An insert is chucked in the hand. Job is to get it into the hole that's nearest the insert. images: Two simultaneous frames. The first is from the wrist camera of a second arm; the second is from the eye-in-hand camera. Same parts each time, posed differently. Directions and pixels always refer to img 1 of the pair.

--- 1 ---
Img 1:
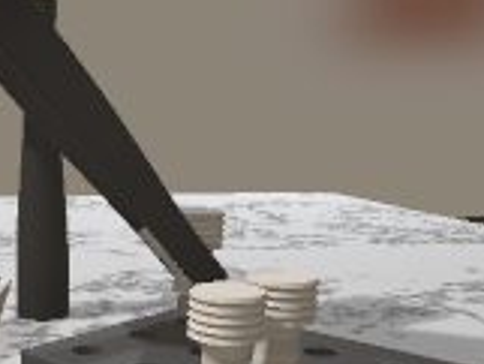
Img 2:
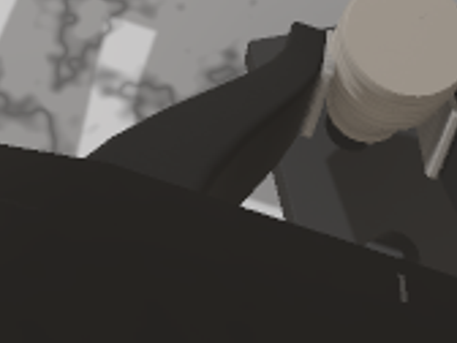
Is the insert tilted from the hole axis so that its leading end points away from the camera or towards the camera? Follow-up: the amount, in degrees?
0°

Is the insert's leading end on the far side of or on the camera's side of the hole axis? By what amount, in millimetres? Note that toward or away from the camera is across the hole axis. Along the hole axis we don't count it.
0 mm

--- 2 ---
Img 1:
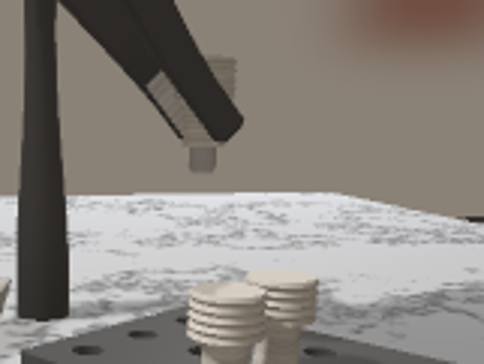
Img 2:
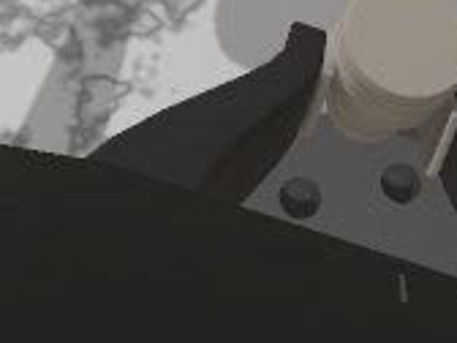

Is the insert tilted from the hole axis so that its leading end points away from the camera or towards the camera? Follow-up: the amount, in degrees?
0°
